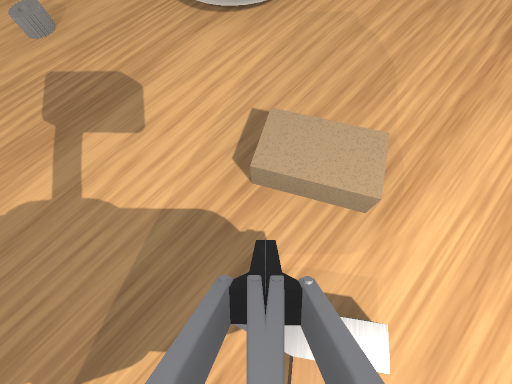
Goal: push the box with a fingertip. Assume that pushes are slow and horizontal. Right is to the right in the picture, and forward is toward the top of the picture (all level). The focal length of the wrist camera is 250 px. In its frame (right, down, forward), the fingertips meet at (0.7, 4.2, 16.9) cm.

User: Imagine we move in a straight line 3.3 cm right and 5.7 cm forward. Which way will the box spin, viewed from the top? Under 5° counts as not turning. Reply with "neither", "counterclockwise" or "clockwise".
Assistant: neither

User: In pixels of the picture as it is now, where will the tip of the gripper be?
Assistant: (307, 178)

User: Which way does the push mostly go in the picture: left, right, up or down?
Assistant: up

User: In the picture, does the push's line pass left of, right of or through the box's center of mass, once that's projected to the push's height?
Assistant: Through it

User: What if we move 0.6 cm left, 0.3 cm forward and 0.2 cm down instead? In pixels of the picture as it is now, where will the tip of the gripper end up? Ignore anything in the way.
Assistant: (256, 250)

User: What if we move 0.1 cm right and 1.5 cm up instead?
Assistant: (267, 250)

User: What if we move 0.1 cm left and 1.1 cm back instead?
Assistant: (264, 271)
